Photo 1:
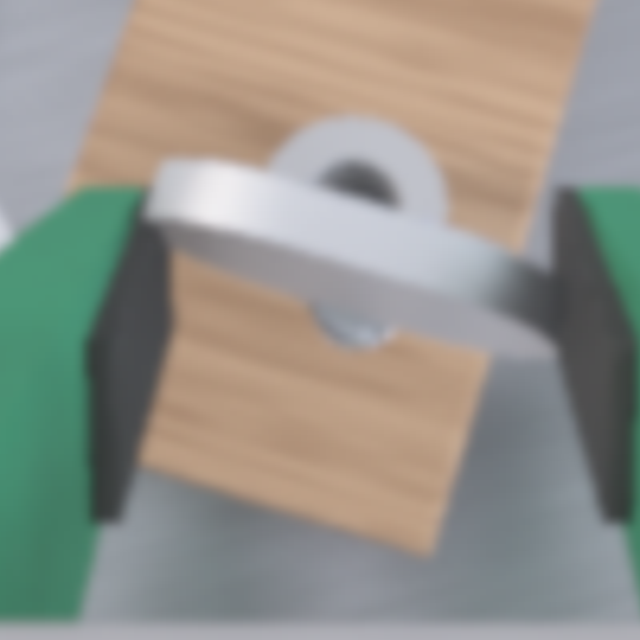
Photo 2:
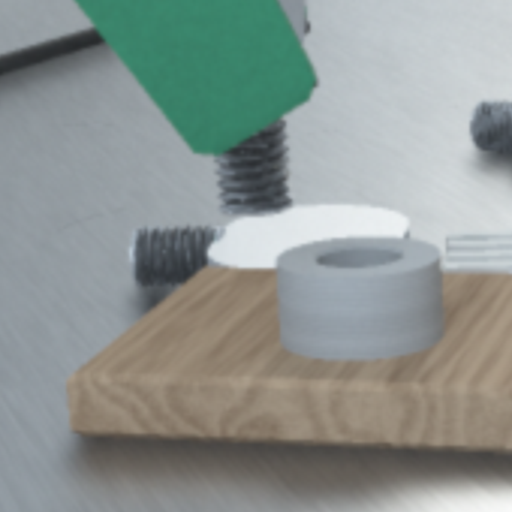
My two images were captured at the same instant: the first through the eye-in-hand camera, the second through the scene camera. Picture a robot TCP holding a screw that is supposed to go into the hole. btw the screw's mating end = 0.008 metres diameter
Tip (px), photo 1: (356, 305)
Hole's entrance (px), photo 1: (352, 207)
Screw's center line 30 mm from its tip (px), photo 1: (357, 242)
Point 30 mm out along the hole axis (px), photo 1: (350, 117)
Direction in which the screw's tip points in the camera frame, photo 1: [0.00, 0.21, 0.98]
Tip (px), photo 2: (256, 208)
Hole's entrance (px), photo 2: (358, 256)
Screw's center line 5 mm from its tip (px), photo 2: (252, 161)
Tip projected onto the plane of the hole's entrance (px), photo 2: (260, 262)
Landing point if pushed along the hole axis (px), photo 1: (356, 317)

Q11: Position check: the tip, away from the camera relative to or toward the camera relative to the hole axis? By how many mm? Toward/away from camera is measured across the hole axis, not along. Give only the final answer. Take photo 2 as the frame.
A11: Toward, 0.4 mm

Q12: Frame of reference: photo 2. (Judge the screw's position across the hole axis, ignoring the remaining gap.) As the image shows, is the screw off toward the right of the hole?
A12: No

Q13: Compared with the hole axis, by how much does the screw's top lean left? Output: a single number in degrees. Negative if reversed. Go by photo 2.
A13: 1.8

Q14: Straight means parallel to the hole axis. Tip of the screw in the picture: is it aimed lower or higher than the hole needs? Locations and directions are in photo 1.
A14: higher

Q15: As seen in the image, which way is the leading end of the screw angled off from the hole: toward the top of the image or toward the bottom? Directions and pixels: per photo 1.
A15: top
